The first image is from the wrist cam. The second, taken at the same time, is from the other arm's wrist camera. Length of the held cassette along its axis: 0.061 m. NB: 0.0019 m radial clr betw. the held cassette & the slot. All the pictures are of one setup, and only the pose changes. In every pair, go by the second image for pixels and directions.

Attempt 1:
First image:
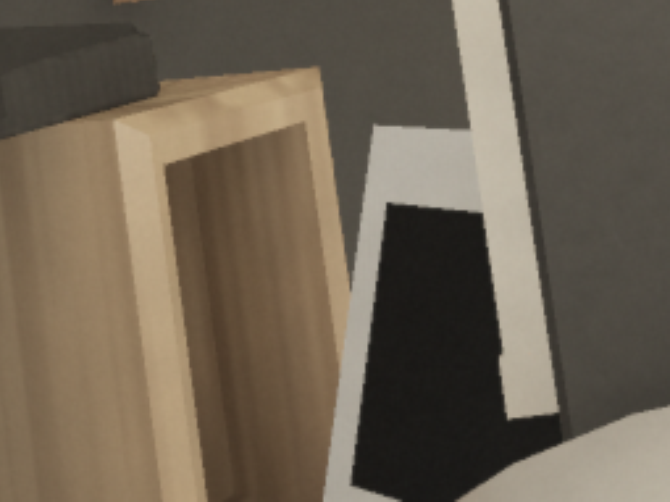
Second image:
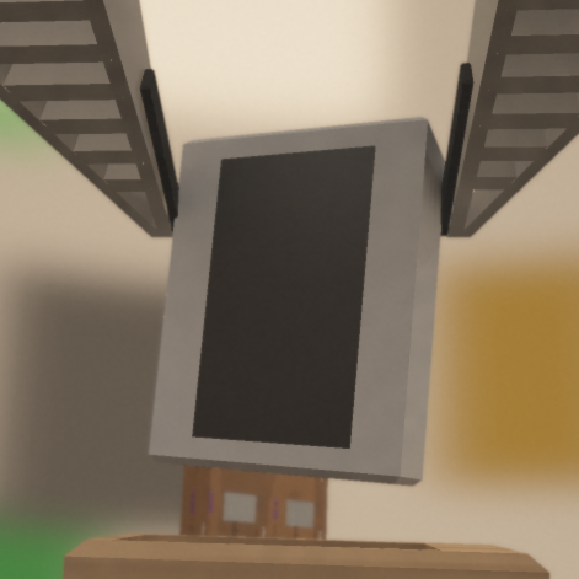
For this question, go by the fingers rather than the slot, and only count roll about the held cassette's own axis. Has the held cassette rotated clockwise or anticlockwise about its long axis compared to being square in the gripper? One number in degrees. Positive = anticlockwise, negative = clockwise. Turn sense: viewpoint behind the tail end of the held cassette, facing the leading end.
-18.1
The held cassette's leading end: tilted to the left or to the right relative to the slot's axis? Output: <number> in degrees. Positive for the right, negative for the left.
-3.8
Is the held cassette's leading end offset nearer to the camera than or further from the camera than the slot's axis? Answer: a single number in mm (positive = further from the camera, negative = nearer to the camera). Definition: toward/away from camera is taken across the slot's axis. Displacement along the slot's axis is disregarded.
+9
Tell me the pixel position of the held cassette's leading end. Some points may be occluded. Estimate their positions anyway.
(283, 474)

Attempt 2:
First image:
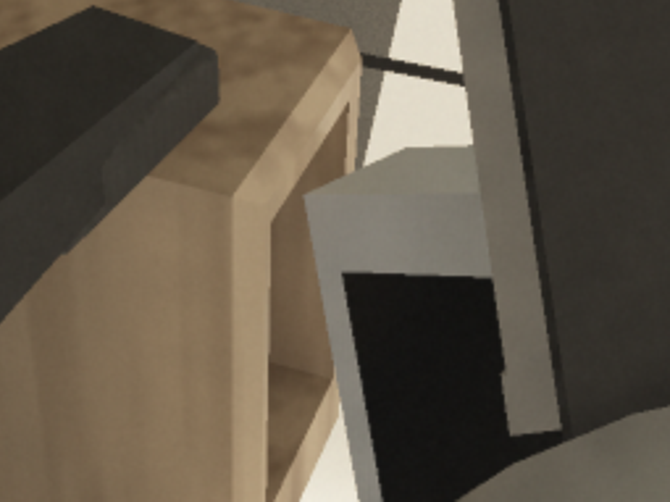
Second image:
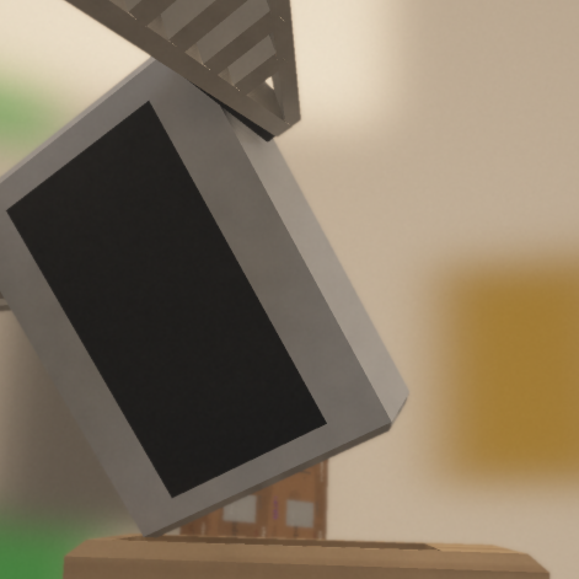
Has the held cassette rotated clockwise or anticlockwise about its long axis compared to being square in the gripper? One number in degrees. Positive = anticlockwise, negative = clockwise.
+3.0
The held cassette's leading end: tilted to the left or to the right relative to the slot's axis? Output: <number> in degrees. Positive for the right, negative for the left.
+30.5
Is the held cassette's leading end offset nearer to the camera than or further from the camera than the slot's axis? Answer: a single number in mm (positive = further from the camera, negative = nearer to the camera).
-4
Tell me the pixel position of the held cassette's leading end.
(279, 472)

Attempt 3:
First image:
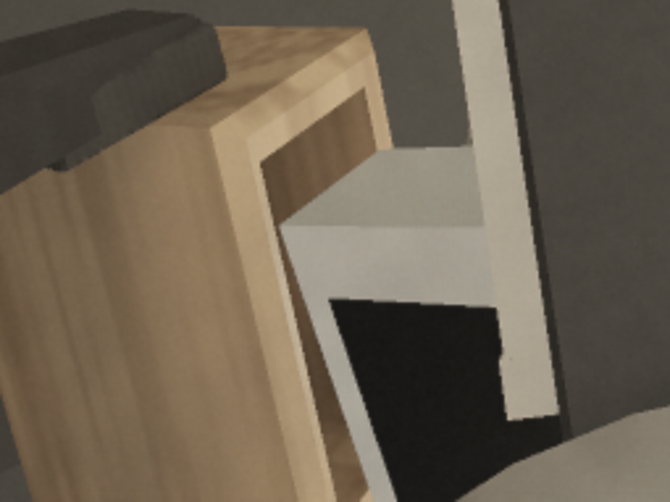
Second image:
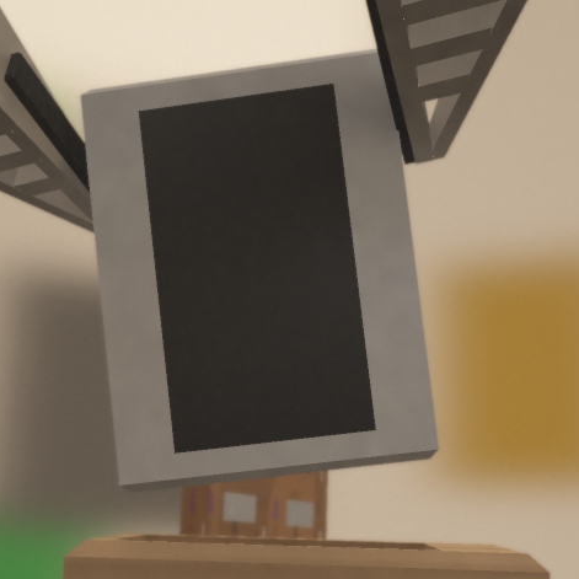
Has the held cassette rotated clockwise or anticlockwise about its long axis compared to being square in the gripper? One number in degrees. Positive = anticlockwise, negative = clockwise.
+13.4
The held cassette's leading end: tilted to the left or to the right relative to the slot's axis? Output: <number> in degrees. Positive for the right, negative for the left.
+8.1
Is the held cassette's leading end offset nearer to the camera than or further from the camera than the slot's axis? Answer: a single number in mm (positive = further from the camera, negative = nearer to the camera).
-9
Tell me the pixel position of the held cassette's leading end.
(282, 473)

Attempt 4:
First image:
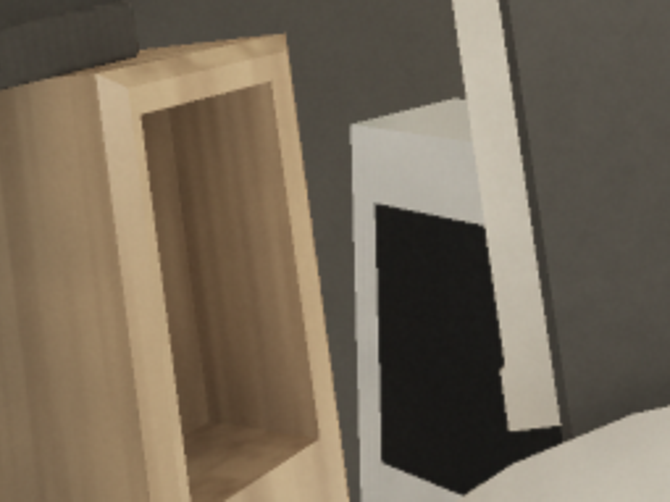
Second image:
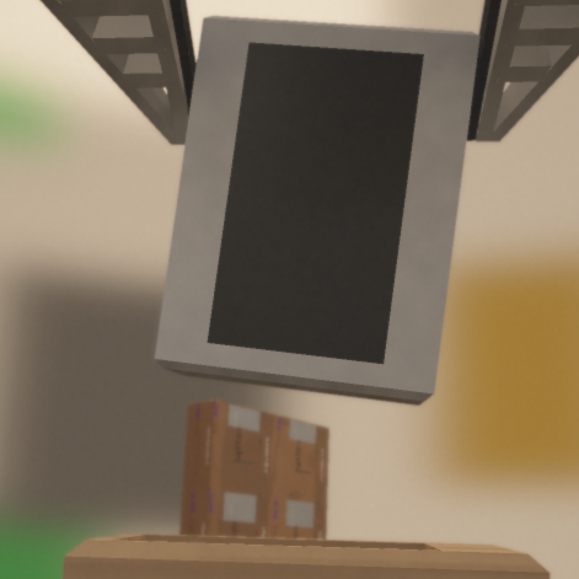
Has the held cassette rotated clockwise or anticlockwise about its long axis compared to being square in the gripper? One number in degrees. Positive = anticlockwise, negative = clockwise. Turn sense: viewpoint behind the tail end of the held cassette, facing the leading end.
-2.7
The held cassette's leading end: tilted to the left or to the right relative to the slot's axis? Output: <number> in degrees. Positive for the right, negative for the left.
-6.2
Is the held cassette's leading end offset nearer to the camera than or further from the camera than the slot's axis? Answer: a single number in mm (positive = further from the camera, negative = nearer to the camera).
+3
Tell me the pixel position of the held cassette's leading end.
(295, 387)

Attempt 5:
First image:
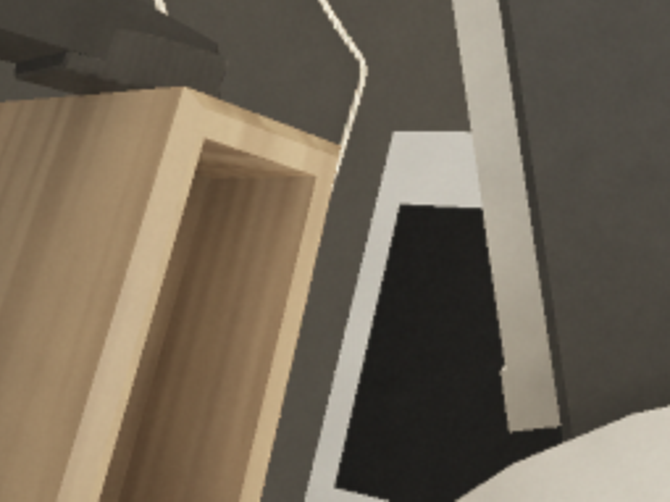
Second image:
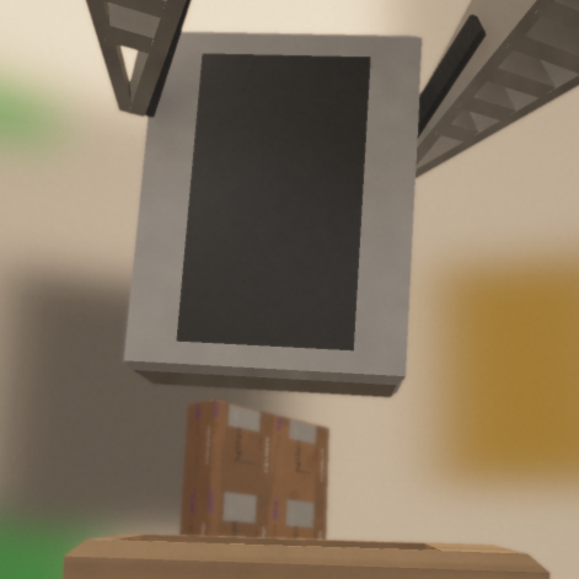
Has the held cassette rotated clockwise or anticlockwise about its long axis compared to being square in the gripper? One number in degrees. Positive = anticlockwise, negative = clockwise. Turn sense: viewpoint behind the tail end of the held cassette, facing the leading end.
-29.2
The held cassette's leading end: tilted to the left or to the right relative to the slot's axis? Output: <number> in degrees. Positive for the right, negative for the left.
-2.5
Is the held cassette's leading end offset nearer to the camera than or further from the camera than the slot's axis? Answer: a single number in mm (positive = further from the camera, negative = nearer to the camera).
+3
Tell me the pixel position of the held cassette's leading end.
(266, 384)

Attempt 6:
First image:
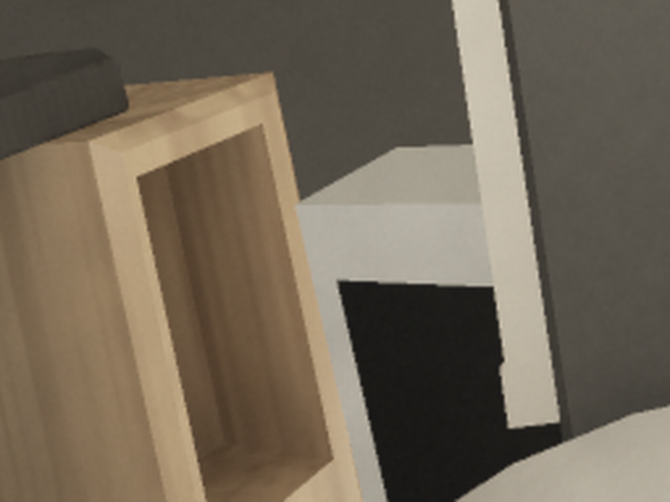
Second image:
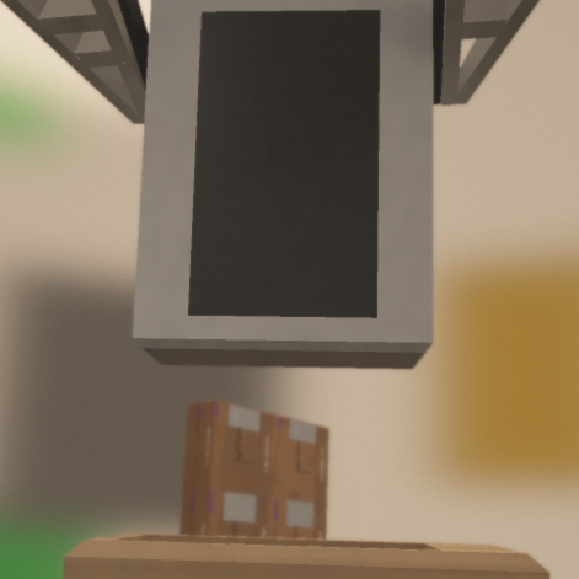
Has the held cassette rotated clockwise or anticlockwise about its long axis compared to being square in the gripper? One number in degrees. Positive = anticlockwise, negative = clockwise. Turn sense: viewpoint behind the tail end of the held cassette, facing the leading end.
+6.5
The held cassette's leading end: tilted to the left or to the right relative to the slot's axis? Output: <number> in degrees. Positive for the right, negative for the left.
0.0
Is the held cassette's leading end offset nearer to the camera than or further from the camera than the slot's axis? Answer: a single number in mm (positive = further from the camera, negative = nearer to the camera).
-4
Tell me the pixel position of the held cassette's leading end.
(283, 359)
